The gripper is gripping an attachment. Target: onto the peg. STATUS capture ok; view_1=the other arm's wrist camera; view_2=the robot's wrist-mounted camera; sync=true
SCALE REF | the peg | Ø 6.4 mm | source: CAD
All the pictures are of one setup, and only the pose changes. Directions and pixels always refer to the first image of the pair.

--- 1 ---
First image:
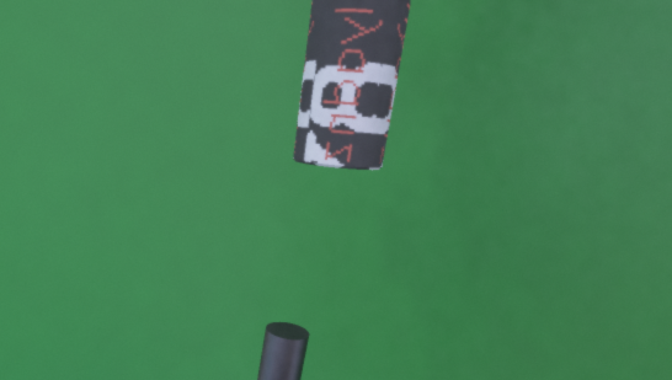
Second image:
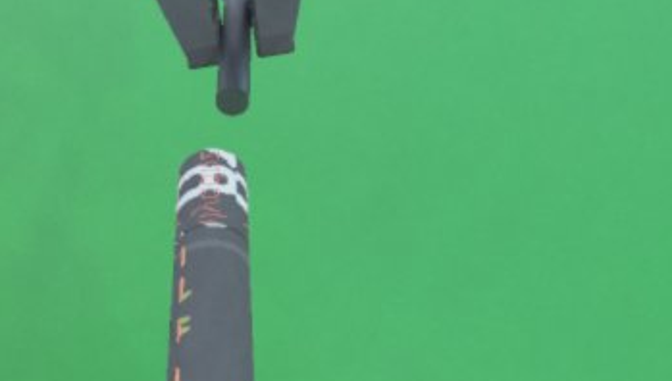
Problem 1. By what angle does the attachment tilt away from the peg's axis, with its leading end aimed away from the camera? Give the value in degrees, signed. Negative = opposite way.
0
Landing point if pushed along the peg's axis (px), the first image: [303, 337]

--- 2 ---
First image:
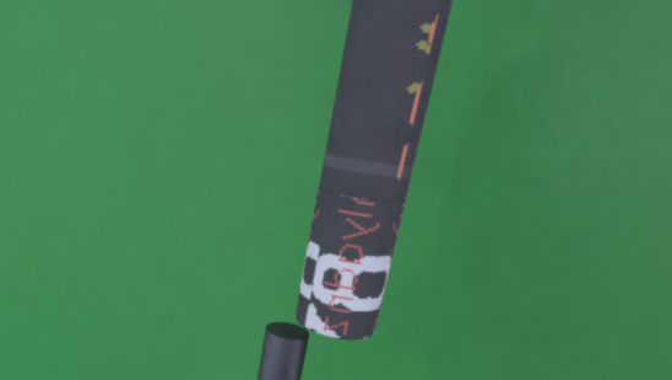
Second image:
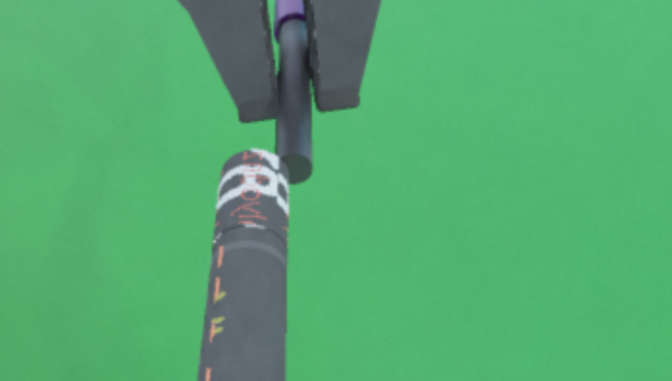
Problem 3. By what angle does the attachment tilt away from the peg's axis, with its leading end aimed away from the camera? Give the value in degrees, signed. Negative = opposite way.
0
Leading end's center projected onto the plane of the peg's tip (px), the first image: [330, 340]

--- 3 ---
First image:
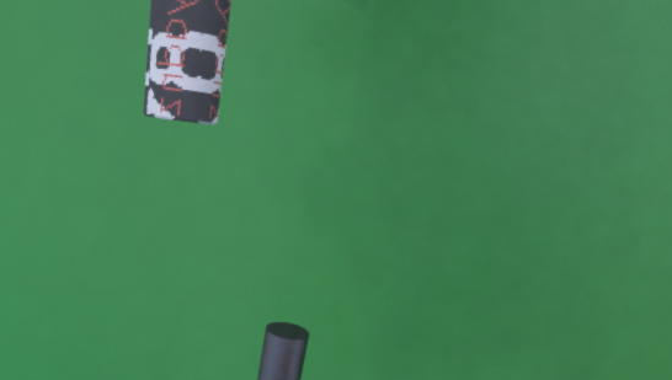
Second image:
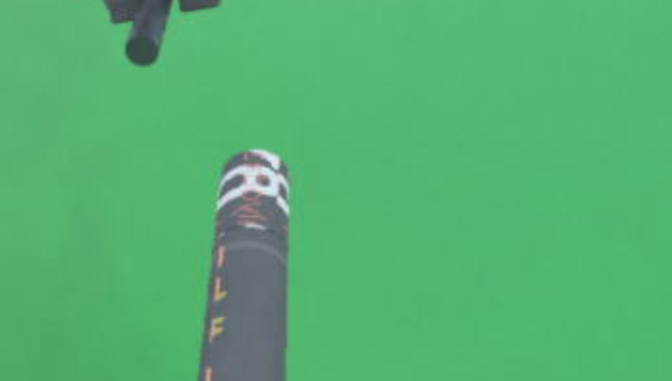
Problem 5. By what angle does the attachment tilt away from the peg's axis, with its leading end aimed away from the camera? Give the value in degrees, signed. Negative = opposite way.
0
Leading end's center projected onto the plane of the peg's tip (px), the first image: [165, 286]
